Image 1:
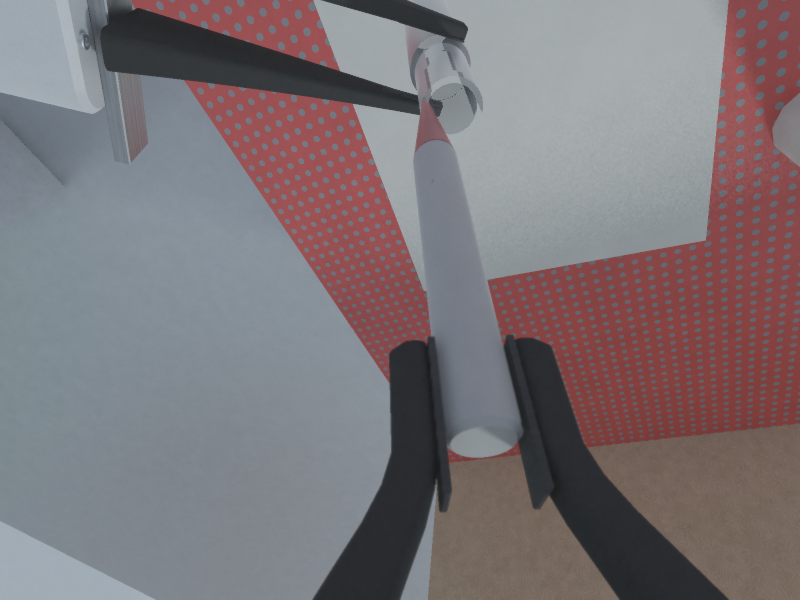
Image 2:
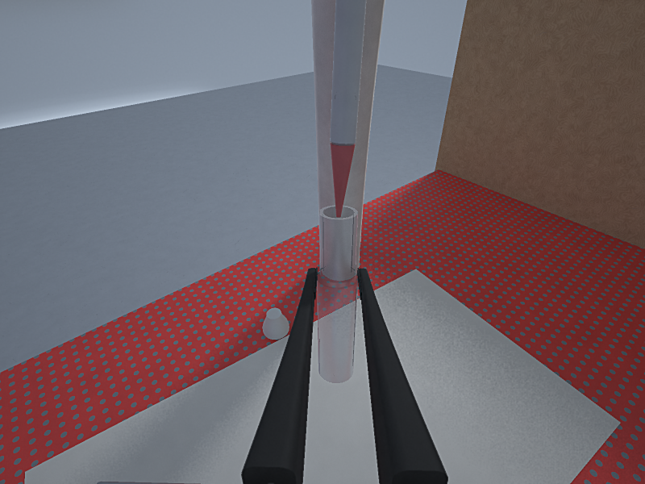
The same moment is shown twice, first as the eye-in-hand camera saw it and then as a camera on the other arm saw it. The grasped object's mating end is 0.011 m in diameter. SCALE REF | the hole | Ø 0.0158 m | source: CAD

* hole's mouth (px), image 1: (451, 109)
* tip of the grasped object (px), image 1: (425, 103)
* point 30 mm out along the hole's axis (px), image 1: (464, 153)
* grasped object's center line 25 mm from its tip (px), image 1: (431, 142)
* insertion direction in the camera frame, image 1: [-0.03, -0.70, 0.71]
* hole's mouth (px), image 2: (338, 212)
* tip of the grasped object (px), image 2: (338, 216)
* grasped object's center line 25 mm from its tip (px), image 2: (341, 164)
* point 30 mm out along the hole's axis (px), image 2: (339, 151)
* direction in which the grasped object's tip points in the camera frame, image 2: [-0.03, 0.90, 0.44]
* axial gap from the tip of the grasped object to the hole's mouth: 1.3 mm
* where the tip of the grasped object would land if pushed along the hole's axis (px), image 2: (338, 219)
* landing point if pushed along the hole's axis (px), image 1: (424, 101)

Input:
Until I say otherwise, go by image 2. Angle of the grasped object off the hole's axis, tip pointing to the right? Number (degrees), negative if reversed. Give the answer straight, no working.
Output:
-2

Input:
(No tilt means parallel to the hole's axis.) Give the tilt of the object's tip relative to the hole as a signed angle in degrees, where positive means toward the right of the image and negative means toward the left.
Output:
-2°

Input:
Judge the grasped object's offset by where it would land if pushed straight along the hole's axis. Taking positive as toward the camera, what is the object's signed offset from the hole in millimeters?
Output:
+8.9 mm

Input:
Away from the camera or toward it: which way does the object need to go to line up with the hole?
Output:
away

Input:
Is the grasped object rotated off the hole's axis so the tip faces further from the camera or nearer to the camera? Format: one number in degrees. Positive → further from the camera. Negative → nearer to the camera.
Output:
-1

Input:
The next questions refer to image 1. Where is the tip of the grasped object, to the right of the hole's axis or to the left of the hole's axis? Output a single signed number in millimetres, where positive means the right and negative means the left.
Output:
-7.5

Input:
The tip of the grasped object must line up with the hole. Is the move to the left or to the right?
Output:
right
